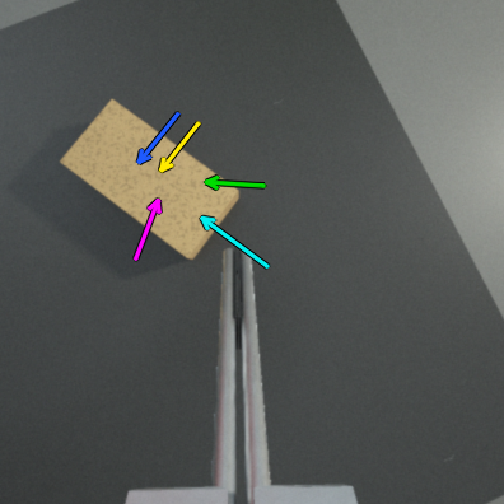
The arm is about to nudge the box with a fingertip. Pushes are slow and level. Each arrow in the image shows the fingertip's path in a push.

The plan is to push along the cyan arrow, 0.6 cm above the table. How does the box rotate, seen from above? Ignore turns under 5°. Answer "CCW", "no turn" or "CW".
no turn
